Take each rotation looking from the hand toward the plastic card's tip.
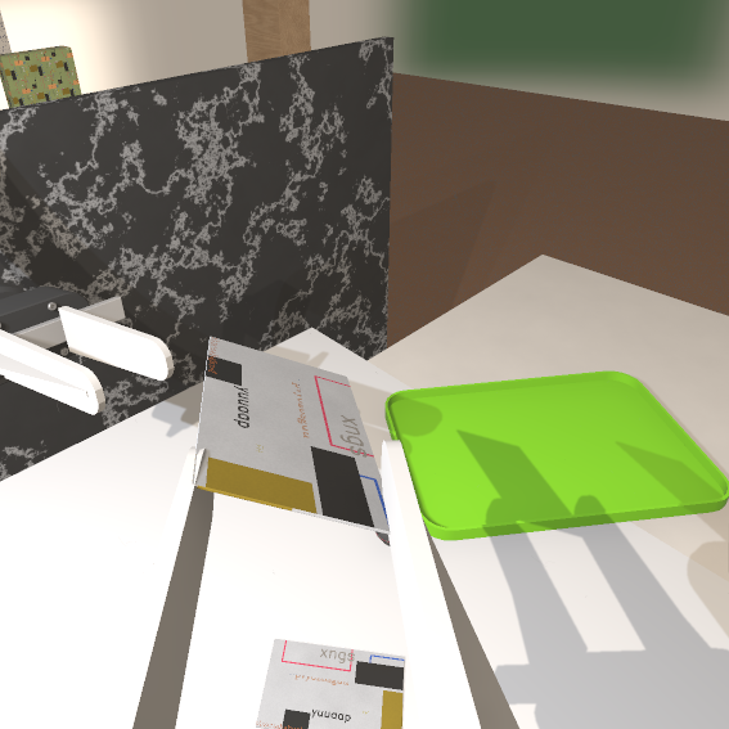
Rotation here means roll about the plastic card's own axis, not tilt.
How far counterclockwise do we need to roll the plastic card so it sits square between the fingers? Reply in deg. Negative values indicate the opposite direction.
22.6
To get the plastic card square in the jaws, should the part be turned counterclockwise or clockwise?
counterclockwise
